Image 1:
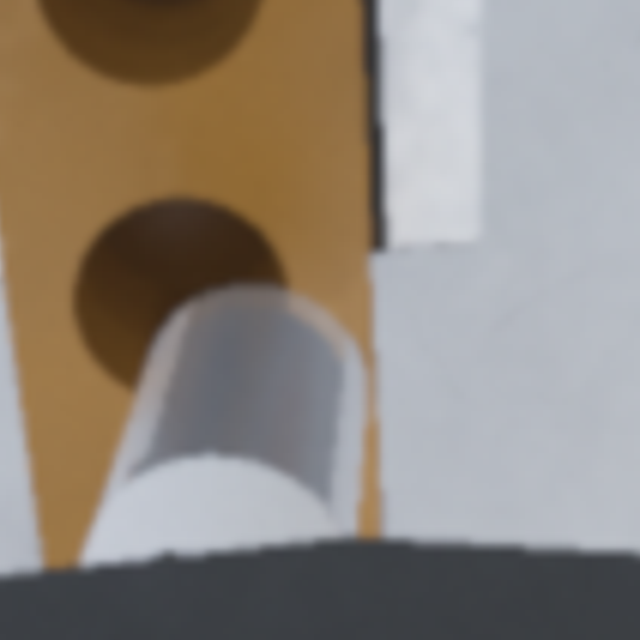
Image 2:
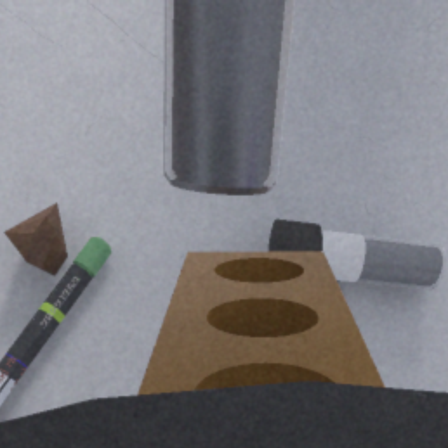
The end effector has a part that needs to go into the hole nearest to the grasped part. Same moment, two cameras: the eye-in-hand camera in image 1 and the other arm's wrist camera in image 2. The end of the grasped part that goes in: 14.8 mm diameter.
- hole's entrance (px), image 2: (262, 316)
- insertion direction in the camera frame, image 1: [0.07, -0.51, 0.86]
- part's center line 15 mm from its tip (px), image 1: (236, 482)
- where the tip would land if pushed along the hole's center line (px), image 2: (222, 317)
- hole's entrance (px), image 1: (180, 302)
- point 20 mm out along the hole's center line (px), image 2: (264, 169)
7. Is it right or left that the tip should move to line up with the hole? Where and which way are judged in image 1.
left
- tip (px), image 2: (220, 185)
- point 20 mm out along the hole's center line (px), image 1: (170, 411)
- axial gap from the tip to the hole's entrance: 18 mm
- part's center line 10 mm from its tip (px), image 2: (224, 98)
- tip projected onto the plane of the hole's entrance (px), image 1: (256, 288)
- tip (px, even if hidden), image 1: (256, 384)
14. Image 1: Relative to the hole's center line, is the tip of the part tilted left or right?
right
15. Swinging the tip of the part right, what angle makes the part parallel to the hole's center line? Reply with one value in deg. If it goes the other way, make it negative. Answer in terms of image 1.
-4
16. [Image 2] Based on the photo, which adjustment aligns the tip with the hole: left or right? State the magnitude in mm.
6 mm right
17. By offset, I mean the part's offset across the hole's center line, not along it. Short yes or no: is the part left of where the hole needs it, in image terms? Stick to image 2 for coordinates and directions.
Yes
